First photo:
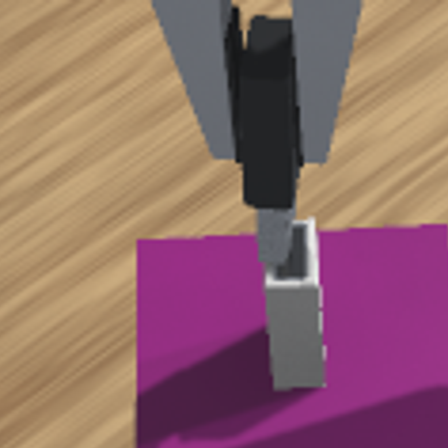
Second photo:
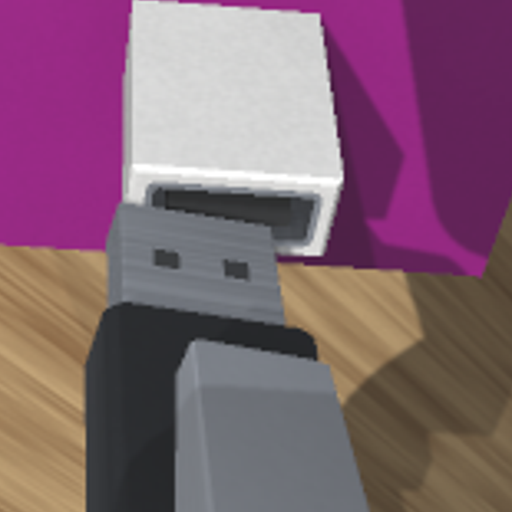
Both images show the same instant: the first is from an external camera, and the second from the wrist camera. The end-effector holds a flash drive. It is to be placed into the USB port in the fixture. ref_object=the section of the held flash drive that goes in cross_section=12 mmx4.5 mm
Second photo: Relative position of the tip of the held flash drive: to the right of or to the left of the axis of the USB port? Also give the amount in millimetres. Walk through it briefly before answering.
Tip at (188, 233), USB port at (230, 215)
Gap along the axis ≈ 0.4 mm
Pushed straight in, it lands at (188, 229)
Its miss has a component of 43.1 px to the left
Scale that way ≈ 13.12 px/mm
Offset = 43.1 / 13.12 = 3.3 mm
So: left, 3.3 mm
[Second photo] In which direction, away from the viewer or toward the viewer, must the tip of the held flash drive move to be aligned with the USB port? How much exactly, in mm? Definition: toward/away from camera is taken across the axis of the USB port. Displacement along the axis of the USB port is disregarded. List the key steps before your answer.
The second photo: tip at (188, 233), USB port at (230, 215)
The first photo: tip at (277, 237), USB port at (289, 251)
Let g be the gap along the axis, d the offset away from the second photo's camera, and s the offset to the right in the second photo
s ≈ -3.3 mm
In the second photo it looks 1.2 mm out along the axis: 0.7 g + 0.72 d + 0.02 s = 1.2
In the first photo it looks -1.8 mm across the axis (right is positive): -0.99 d + 0.13 s = -1.8
Solving: g = 0.4 mm, d = 1.4 mm
So: toward, 1.4 mm
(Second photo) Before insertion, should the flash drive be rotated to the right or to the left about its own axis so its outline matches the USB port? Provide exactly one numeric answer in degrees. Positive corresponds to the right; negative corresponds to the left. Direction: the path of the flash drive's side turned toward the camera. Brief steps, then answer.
Across its tip, its midline runs from (112, 221) to (263, 245)
Matched to the USB port, that would run from (110, 230) to (265, 236)
So it's rolled about 9° to the right
So: -9
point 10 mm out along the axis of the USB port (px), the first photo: (285, 200)
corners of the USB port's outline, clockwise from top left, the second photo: (153, 186), (315, 198), (304, 242), (147, 231)
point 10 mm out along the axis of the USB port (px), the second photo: (236, 312)
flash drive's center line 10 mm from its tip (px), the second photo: (197, 328)
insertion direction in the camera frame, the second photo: [-0.01, -0.70, 0.71]
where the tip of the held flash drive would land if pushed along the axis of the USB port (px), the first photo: (277, 239)
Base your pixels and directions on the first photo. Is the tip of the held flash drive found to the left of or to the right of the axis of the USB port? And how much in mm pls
left, 1.8 mm
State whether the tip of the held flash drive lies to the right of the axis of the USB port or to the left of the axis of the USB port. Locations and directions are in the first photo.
left
